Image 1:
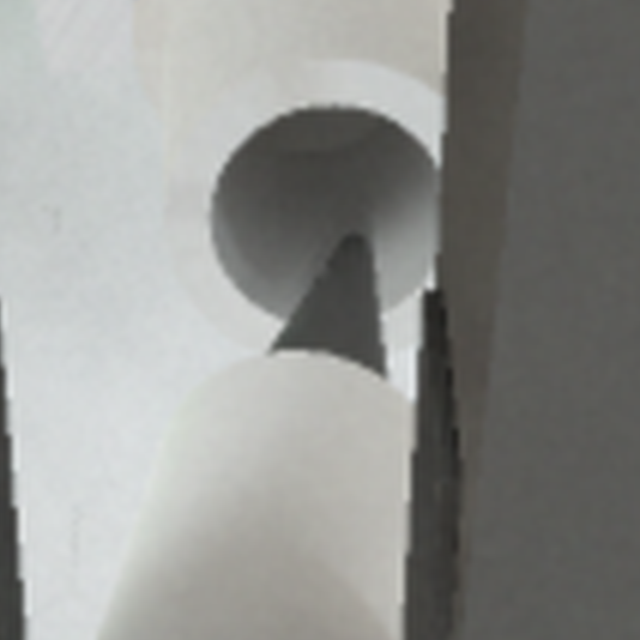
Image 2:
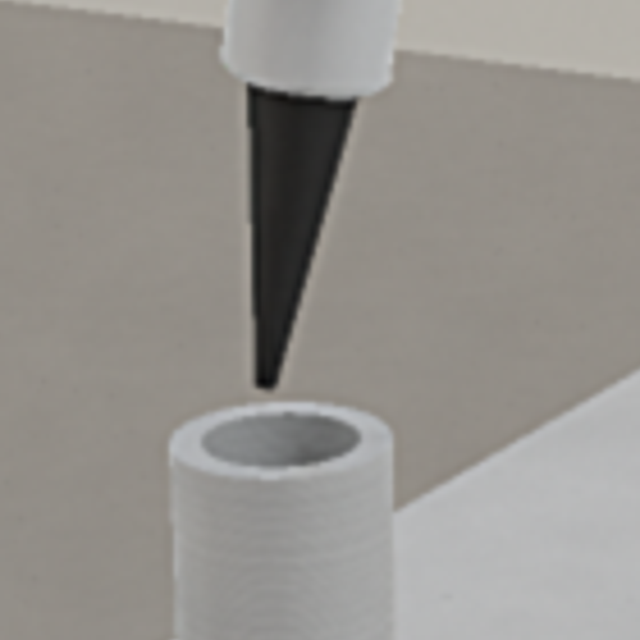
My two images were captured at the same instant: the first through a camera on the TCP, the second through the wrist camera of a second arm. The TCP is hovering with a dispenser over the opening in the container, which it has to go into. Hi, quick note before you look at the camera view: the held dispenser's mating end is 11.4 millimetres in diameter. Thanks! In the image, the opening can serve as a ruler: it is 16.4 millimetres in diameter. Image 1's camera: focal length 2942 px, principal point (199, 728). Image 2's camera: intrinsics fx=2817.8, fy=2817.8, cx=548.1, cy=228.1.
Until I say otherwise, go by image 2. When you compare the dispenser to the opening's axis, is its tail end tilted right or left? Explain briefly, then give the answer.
Tip at (265, 386)
30 mm back along its center line: (302, 98)
If it were straight, that would be at (256, 96)
The difference has a component of 45.5 px right
At about 10.23 px/mm, that's 45.5 / 10.23 = 4.4 mm
Its tail end leans asin(4.4 / 30) = 8° that way, so its tip points left
So: right
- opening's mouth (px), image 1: (329, 218)
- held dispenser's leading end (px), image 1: (355, 249)
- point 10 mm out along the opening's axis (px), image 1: (336, 280)
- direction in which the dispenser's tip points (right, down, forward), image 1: [0.14, -0.54, 0.83]
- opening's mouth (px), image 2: (281, 439)
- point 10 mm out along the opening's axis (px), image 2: (278, 345)
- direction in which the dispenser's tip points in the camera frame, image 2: [-0.14, 0.96, 0.25]
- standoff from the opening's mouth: 5.9 mm
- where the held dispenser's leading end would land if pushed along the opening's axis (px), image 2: (267, 441)
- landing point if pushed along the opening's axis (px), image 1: (351, 213)
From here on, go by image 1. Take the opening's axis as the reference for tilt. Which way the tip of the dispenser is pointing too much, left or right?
It points too much to the right.
